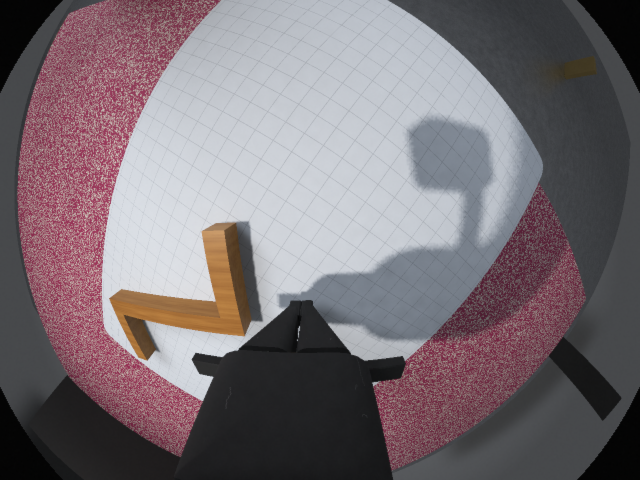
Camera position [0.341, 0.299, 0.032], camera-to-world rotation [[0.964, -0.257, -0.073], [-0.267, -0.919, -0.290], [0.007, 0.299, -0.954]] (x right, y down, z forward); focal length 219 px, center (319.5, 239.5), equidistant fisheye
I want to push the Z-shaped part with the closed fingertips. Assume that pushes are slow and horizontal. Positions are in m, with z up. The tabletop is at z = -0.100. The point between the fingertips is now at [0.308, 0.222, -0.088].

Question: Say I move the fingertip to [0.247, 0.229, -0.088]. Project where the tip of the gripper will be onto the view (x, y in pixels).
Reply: [219, 311]

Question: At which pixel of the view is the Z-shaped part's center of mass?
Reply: [168, 310]

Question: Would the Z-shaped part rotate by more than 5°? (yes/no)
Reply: no

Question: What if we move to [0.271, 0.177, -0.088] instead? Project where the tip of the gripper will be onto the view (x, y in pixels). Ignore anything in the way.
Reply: [275, 357]

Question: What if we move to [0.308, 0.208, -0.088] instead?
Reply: [308, 321]
